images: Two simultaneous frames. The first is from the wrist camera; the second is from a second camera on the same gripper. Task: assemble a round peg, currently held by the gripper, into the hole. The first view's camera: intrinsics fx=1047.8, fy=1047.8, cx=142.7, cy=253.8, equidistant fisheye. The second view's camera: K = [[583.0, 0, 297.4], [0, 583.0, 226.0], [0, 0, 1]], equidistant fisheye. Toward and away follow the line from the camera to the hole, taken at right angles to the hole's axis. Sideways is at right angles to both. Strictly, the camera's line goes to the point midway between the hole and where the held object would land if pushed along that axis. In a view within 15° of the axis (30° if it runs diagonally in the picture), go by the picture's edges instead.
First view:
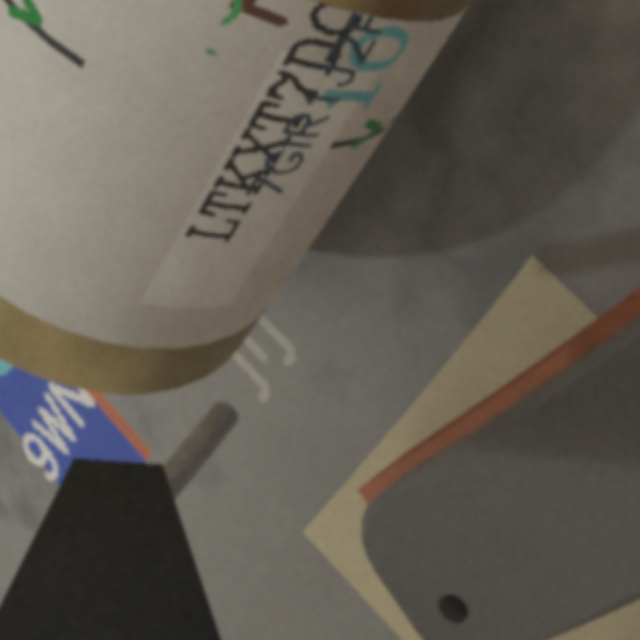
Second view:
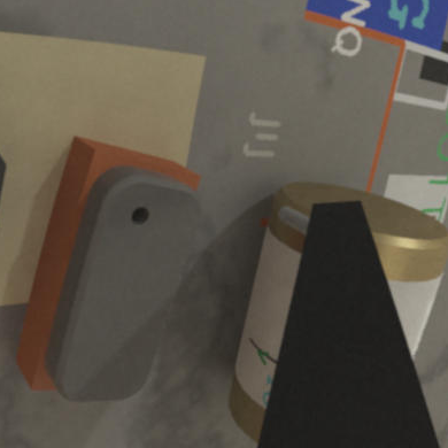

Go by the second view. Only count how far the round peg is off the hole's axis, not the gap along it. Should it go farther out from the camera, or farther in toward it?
Farther in toward the camera, 35.3 mm.

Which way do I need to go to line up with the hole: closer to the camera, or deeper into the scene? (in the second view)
Closer to the camera.

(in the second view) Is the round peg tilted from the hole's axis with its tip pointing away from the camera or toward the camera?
Away

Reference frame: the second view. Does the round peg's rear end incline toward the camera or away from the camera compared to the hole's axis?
Toward
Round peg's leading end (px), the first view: x=225, y=413
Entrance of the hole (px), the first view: x=453, y=609
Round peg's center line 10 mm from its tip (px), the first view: x=188, y=459
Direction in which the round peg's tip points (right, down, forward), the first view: [0.53, -0.49, 0.69]
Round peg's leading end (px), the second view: x=285, y=213
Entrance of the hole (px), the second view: x=140, y=216
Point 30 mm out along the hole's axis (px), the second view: x=210, y=269
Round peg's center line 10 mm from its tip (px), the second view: x=302, y=223
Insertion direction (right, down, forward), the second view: [-0.65, -0.35, 0.67]
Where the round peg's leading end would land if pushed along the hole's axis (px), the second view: x=272, y=207
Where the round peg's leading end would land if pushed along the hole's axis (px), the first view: x=249, y=399
